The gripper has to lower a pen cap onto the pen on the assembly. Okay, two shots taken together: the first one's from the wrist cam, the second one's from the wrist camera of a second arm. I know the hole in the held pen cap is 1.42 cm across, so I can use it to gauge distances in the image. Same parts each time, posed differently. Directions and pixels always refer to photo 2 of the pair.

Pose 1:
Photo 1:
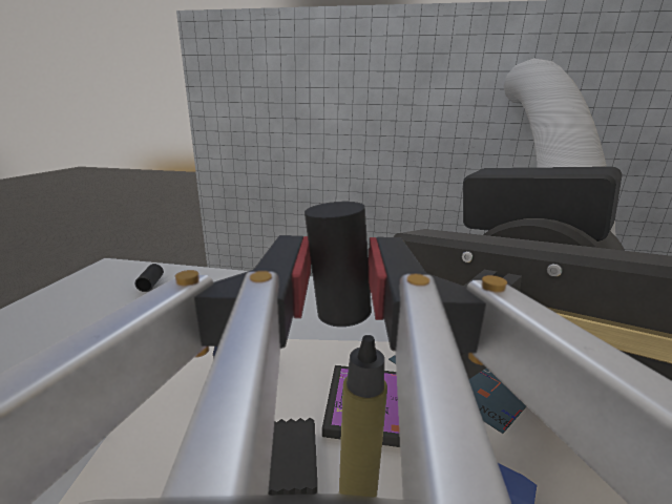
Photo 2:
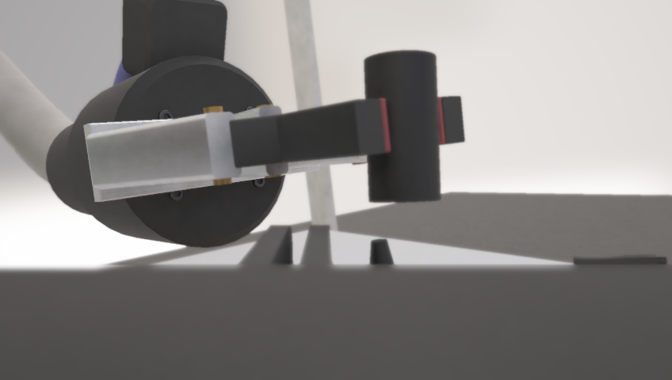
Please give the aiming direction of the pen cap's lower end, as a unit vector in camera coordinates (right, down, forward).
[0.04, 1.00, 0.01]

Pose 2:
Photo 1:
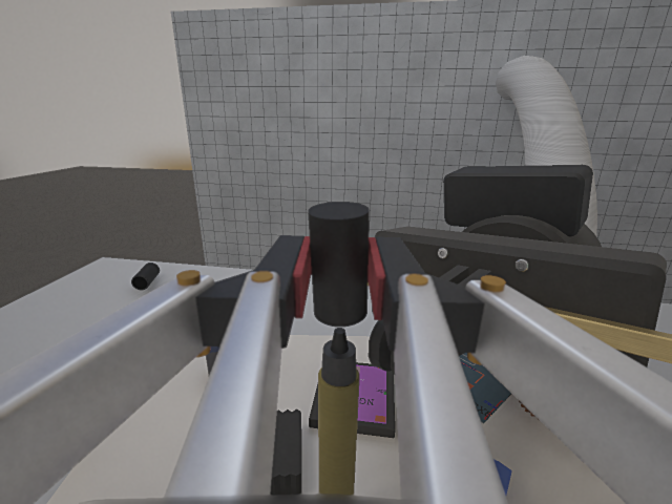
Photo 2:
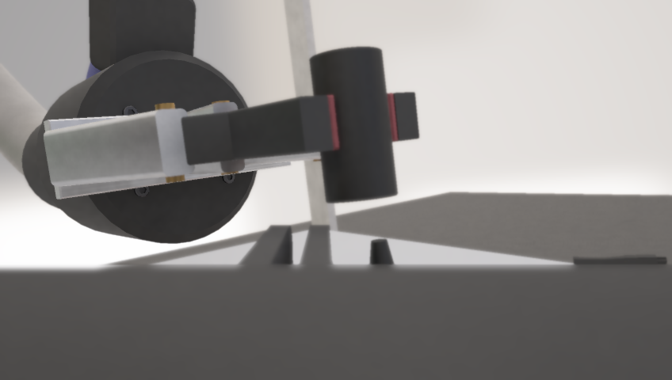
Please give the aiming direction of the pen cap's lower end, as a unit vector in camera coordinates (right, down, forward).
[0.12, 0.99, 0.04]
